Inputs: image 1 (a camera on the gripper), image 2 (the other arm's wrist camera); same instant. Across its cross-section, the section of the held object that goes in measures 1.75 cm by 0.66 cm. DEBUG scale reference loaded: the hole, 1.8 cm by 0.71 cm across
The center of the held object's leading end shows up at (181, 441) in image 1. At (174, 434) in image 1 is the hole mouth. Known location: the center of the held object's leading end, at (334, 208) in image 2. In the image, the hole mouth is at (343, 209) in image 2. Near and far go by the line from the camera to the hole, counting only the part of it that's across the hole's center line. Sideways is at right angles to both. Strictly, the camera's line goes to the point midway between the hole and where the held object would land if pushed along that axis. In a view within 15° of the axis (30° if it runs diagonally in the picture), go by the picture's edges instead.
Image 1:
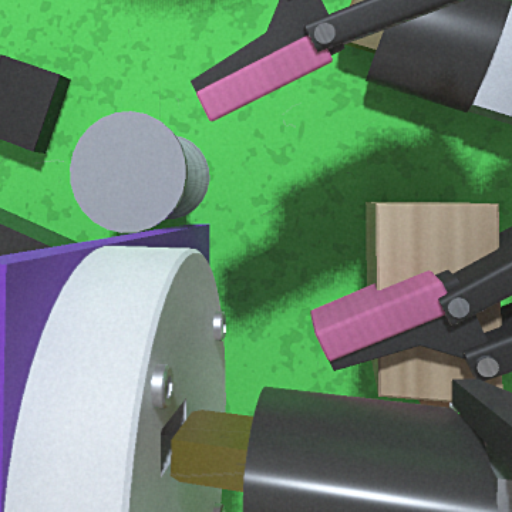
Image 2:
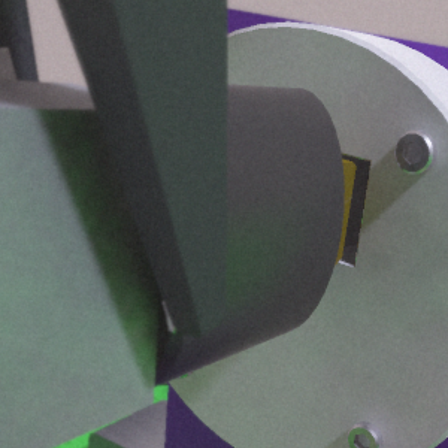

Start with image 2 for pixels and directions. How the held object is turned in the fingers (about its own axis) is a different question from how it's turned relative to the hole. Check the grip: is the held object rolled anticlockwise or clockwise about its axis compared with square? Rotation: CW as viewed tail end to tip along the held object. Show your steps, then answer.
Across its tip, its midline runs from (328, 252) to (341, 162)
Square in the fingers, that would run from (329, 252) to (339, 161)
So it's rolled about 3° clockwise
So: Clockwise
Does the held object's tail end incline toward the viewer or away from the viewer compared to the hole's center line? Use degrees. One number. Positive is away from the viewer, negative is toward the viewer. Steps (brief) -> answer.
If it were straight, the held object would be seen about 32° from end-on
It's seen about 34° from end-on
Its tail end leans 34 - 32 = 2° away from the viewer, so its tip points toward the viewer
So: +2
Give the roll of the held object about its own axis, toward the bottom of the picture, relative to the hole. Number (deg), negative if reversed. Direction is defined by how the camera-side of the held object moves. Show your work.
Across its tip, its midline runs from (328, 252) to (341, 162)
Matched to the hole, that would run from (328, 252) to (340, 162)
So it's rolled about 1° toward the bottom of the picture
So: +1
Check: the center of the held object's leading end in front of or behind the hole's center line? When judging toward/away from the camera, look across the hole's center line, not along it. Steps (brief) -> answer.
Image 2: tip at (334, 208), hole at (343, 209)
Image 1: tip at (181, 441), hole at (174, 434)
Let g be the gap along the axis, d the offset away from image 2's camera, and s the offset downward in image 2
s ≈ -0.6 mm
In image 2 it looks 1.4 mm out along the axis: 0.53 g + 0.85 d = 1.4
In image 1 it looks 1.4 mm out along the axis: 0.97 g + 0.15 d + 0.16 s = 1.4
Solving: g = 1.4 mm, d = 0.8 mm
So: Behind
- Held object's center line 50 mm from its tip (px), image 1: (494, 486)
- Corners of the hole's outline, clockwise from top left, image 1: (185, 399), (185, 437), (161, 475), (161, 431)
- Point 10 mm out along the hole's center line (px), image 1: (230, 441)
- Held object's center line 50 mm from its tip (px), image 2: (92, 254)
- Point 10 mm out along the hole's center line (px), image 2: (311, 217)
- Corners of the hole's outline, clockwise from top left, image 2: (333, 152), (369, 161), (353, 265), (319, 254)
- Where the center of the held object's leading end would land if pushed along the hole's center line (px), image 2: (338, 207)
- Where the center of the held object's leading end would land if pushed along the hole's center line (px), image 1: (174, 440)
